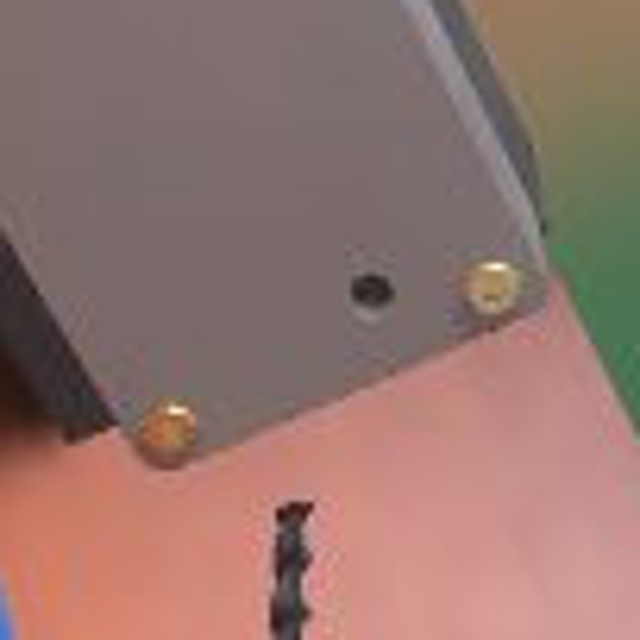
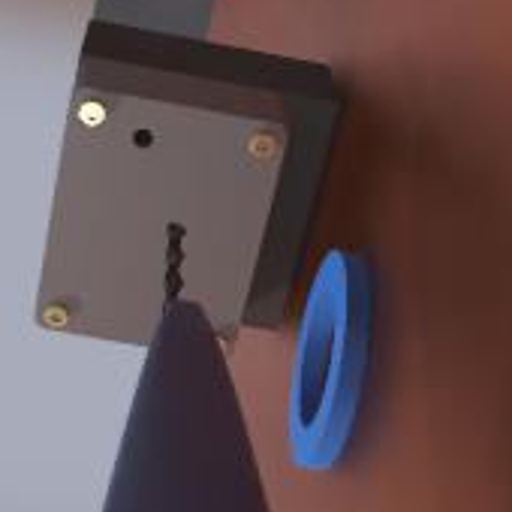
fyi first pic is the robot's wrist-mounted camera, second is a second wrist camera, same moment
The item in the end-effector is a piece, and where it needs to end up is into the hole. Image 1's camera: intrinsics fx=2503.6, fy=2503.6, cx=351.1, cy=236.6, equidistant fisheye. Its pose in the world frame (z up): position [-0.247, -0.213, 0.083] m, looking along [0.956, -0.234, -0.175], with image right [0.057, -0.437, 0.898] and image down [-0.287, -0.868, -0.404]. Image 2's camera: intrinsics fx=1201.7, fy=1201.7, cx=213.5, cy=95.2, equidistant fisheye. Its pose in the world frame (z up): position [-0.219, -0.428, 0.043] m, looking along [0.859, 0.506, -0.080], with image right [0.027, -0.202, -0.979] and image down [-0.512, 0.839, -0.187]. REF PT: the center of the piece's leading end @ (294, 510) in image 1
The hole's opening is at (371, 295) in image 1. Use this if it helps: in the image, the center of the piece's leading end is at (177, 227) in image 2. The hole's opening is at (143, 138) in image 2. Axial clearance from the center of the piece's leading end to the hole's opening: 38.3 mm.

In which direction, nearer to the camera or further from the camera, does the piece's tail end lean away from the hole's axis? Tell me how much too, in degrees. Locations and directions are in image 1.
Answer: Nearer, 1°
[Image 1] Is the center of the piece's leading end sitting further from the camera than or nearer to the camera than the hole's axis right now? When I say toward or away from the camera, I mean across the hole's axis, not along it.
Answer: Further
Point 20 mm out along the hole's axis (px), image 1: (375, 383)
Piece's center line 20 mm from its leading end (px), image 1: (290, 624)
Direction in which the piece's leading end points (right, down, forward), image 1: [0.00, -0.40, 0.92]
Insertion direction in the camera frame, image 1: [-0.01, -0.42, 0.91]
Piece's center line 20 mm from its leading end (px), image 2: (174, 282)
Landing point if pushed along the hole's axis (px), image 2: (181, 146)
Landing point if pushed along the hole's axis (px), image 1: (298, 326)
